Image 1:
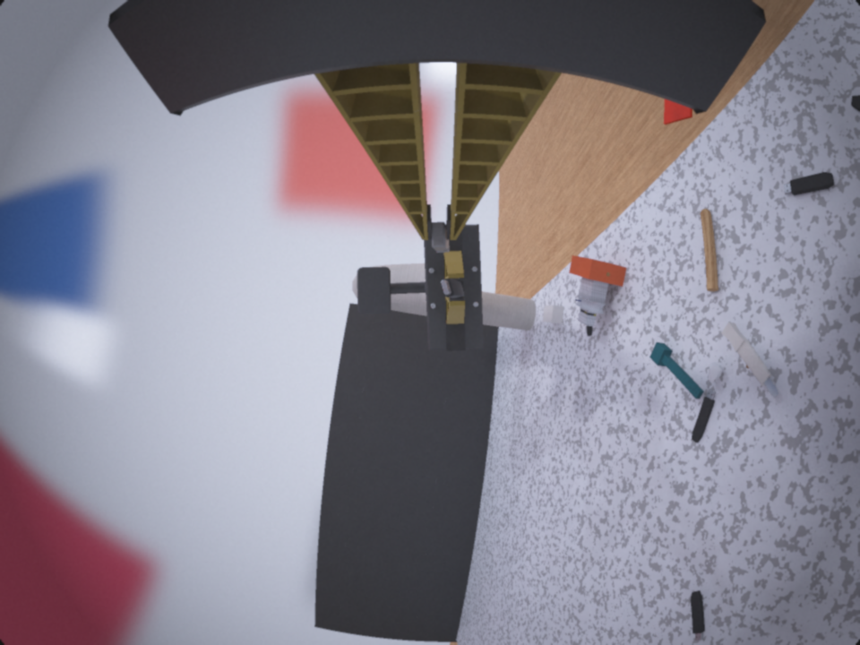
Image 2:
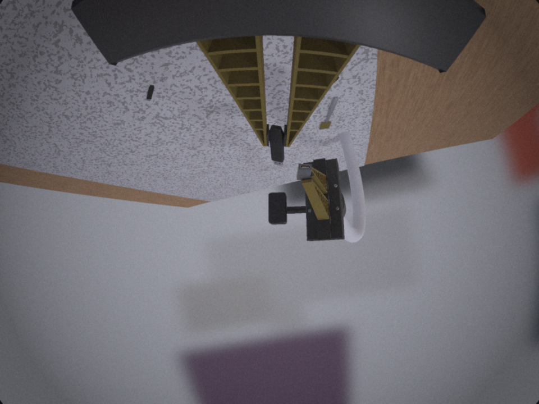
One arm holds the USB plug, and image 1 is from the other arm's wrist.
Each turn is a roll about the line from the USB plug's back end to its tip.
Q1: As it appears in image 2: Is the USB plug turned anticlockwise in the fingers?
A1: no

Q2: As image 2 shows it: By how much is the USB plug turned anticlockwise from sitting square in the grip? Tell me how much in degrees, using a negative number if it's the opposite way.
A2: -15

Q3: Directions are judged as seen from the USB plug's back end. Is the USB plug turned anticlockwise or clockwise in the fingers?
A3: clockwise

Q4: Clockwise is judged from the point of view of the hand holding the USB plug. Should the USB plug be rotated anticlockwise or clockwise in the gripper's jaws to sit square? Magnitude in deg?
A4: anticlockwise, 15°
